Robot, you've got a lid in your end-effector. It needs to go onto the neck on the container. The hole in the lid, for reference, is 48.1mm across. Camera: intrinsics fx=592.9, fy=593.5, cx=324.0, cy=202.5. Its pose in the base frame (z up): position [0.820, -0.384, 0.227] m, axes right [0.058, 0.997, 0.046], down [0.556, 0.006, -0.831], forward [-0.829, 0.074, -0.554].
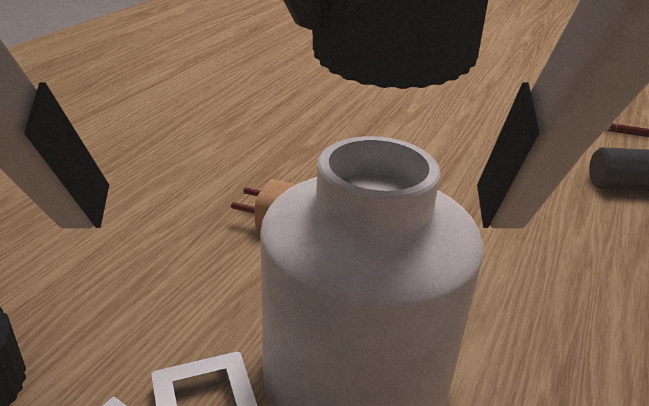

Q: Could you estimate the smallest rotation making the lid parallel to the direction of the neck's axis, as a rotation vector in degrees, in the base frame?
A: [-3, -6, 0]
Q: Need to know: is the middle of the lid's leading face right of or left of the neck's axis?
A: right
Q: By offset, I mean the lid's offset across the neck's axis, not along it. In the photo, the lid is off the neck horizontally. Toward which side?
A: The right side
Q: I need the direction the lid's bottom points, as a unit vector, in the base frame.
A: [-0.10, 0.05, -0.99]
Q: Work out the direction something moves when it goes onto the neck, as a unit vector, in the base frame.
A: [0.00, 0.00, -1.00]
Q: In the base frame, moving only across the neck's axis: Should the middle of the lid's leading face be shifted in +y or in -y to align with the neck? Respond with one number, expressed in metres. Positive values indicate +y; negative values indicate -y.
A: 0.000
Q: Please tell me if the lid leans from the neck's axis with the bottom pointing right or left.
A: right
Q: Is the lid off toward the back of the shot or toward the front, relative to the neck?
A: Toward the front
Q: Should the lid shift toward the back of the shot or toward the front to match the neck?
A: Toward the back
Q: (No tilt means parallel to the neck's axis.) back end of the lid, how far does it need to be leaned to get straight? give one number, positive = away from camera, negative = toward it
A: +6°
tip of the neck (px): (378, 163)
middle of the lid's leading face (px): (394, 49)
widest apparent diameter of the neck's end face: 118 px
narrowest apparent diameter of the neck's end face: 58 px
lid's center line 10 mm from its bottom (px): (397, 19)
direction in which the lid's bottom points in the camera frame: [0.00, 0.77, 0.63]
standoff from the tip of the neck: 0.047 m
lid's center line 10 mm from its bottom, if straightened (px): (398, 18)
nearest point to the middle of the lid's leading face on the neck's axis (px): (392, 42)
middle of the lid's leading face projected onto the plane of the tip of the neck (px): (380, 172)
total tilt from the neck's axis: 6 deg
